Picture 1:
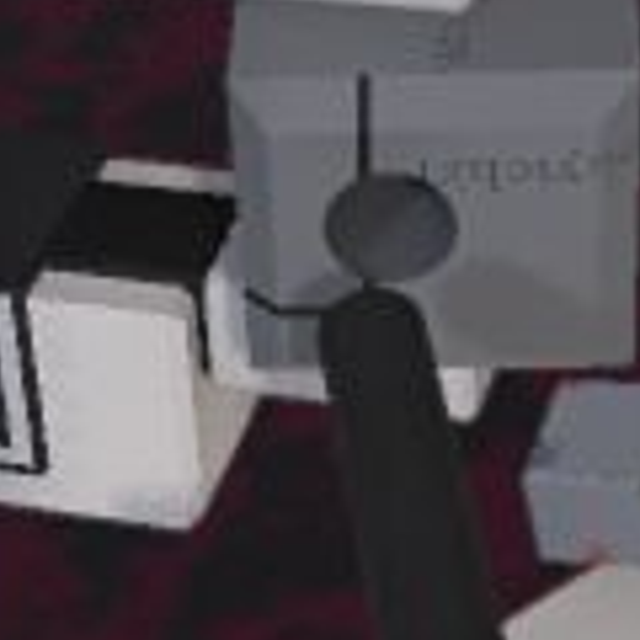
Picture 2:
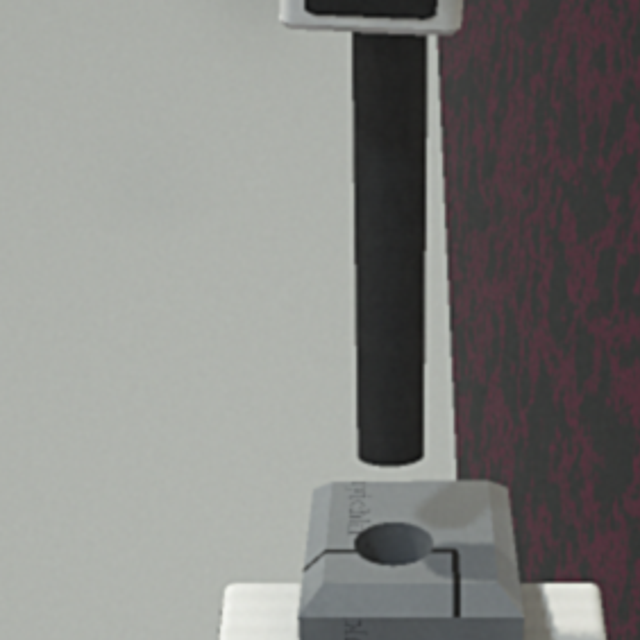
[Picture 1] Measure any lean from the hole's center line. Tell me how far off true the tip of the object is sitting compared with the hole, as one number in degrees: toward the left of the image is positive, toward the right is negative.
10°

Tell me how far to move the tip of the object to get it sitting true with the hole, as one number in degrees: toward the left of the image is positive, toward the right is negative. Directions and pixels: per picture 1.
-10°

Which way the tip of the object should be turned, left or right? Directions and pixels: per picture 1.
It should be turned to the right.

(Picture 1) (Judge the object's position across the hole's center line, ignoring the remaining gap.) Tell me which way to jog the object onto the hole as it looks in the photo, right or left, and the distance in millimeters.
Right, 0.8 millimeters

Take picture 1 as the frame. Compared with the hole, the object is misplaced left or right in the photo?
Left
